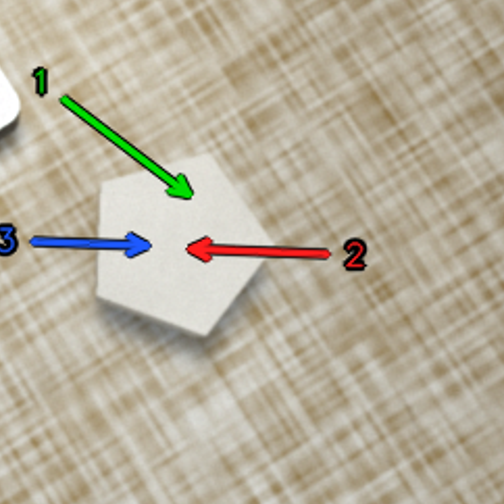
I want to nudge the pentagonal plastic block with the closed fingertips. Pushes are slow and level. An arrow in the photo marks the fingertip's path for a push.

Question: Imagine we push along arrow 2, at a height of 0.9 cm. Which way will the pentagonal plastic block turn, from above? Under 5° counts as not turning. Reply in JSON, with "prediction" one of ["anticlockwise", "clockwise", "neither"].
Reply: {"prediction": "neither"}
